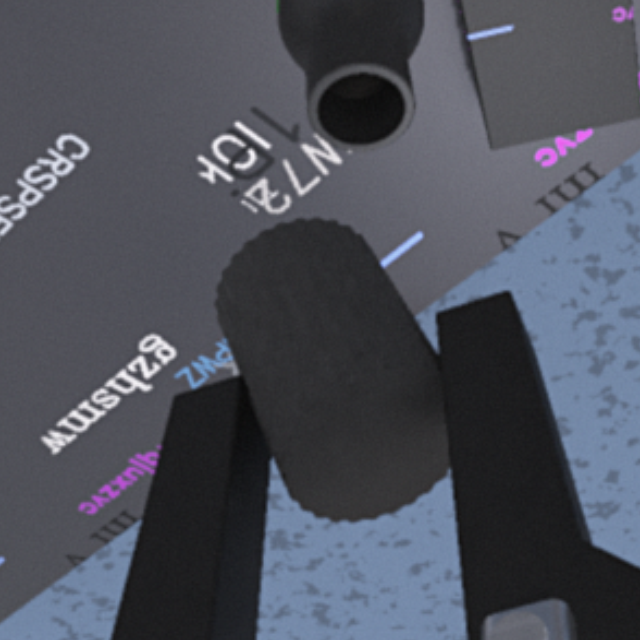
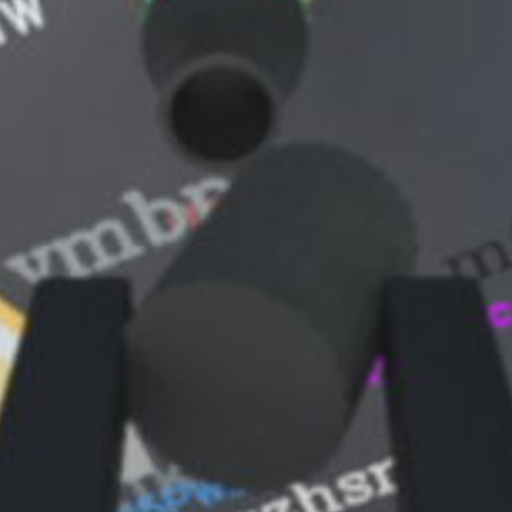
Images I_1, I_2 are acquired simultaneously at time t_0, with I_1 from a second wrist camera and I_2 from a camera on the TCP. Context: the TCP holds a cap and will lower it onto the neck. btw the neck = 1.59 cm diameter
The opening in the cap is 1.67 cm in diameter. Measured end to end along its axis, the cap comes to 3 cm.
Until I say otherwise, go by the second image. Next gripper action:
Tilt the cap's rear end 17° right, pivoting on its leading end. Shift the cap 11.0 mm left. Then slide it straight on.
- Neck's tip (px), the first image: [361, 109]
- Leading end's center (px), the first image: [297, 289]
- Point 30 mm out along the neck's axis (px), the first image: [376, 247]
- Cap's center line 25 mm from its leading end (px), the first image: [363, 419]
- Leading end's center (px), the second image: [318, 235]
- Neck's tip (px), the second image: [221, 114]
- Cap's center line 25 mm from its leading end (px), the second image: [246, 361]
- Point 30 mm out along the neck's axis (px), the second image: [214, 224]
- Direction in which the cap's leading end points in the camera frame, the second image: [0.30, -0.34, 0.89]
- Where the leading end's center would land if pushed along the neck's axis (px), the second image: [308, 113]
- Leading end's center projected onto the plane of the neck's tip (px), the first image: [292, 134]
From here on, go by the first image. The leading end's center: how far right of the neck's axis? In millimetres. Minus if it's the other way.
-10.4
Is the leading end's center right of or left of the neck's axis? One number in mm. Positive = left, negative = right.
+10.4
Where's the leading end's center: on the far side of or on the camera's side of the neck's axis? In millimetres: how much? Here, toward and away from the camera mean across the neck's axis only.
Far side, 3.7 mm
